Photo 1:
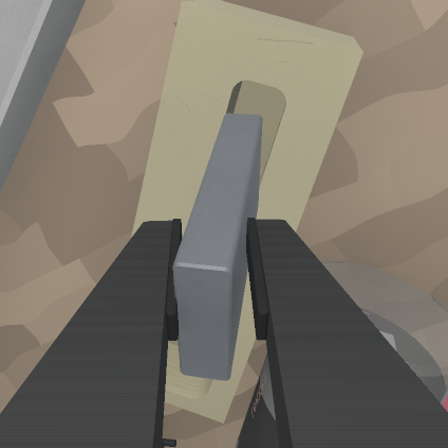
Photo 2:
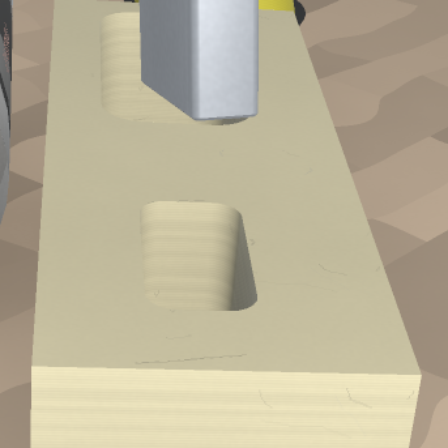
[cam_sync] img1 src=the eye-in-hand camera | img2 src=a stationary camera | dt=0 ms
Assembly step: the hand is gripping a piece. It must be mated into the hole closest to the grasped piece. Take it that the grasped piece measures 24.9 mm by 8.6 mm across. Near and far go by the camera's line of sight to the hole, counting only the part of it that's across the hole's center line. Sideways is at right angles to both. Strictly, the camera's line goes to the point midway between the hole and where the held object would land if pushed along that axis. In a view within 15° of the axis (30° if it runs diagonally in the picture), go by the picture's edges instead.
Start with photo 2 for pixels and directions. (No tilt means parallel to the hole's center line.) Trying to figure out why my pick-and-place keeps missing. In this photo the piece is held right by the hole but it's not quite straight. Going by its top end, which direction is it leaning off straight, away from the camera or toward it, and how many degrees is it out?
Away from the camera, 10°

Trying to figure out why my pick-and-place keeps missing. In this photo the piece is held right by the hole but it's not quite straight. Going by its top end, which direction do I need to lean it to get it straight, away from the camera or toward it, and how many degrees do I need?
Toward the camera, 10°

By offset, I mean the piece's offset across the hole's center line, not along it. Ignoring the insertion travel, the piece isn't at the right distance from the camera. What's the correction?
Move it farther from the camera.

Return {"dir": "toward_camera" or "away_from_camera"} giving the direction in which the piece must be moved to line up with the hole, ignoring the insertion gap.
{"dir": "away_from_camera"}

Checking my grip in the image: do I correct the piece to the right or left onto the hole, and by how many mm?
Right, 1.4 mm

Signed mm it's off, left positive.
1.4 mm

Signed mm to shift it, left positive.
-1.4 mm

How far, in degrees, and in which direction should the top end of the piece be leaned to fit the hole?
5° to the right

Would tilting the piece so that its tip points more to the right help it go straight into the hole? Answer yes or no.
no

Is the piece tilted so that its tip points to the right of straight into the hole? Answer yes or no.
yes
